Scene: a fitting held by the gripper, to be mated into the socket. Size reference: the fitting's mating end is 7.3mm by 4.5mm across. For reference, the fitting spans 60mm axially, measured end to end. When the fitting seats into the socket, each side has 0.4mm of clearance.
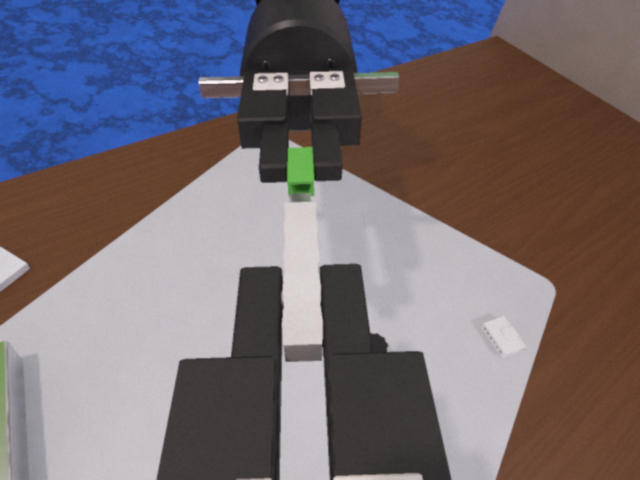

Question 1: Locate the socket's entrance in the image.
x=301, y=189

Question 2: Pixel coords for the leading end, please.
x=300, y=198

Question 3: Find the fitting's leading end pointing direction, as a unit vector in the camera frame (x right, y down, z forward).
[-0.03, -0.71, 0.70]

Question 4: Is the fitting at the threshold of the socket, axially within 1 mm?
no

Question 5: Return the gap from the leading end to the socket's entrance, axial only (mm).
23.3

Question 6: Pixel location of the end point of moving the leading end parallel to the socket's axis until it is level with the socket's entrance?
x=299, y=158

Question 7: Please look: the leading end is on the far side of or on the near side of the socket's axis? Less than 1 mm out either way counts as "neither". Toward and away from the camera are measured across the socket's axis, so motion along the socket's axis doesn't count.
near side

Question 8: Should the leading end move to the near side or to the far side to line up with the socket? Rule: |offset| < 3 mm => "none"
far side

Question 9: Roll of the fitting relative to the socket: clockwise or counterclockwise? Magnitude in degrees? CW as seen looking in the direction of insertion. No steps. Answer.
0°

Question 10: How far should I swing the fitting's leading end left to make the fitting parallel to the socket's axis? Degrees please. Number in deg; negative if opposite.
0

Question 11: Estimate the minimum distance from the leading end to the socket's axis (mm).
15.1

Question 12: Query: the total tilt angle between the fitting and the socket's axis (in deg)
0
